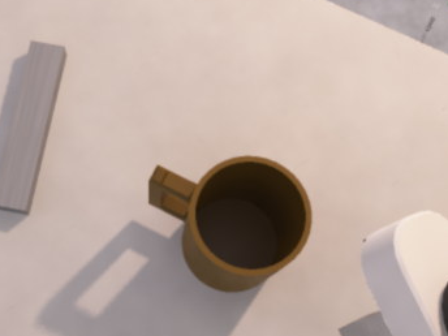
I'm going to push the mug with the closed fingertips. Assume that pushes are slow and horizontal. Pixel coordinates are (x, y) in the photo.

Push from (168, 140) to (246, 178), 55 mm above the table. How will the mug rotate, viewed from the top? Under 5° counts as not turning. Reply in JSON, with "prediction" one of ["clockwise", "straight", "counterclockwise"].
{"prediction": "clockwise"}
